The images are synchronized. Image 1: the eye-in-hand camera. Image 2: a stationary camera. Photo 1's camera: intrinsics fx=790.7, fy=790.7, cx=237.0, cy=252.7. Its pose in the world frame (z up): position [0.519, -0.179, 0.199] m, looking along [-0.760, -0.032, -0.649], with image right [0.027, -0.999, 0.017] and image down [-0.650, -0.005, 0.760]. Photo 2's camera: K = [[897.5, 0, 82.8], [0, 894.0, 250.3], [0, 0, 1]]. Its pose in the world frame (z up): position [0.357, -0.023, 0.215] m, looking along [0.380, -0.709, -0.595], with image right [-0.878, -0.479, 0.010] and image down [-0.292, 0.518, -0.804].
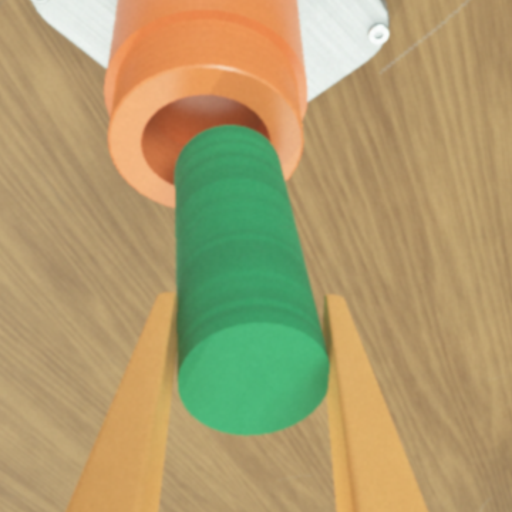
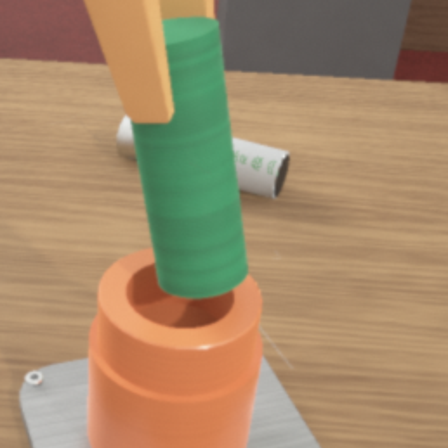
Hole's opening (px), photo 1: x=206, y=146
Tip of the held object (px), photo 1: x=228, y=174
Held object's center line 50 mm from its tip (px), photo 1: x=249, y=343
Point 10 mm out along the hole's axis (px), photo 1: x=205, y=182
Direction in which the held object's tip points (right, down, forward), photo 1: [-0.07, -0.57, 0.82]
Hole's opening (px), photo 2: x=179, y=293
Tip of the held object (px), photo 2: x=202, y=274
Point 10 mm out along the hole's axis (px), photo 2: x=183, y=259
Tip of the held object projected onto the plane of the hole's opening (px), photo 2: x=201, y=287
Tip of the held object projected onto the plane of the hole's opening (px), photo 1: x=227, y=160

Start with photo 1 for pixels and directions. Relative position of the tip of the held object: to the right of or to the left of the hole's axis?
Right

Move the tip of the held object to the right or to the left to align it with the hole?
Left

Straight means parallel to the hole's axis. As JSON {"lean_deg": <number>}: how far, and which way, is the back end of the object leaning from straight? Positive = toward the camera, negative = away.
{"lean_deg": 15}

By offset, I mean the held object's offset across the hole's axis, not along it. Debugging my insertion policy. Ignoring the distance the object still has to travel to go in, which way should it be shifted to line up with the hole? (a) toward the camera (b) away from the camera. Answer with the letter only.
a

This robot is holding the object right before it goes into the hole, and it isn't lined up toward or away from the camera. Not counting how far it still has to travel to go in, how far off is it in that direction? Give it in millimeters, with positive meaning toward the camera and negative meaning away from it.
-3.7 mm

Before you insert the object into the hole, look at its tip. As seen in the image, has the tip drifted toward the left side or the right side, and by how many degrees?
The left side, 3 degrees

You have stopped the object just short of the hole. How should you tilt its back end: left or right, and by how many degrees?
Left, 3°

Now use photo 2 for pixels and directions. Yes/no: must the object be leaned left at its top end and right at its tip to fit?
no

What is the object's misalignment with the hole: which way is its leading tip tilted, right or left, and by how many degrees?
Right, 13 degrees

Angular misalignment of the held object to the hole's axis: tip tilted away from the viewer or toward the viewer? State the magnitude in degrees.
Toward, 8 deg
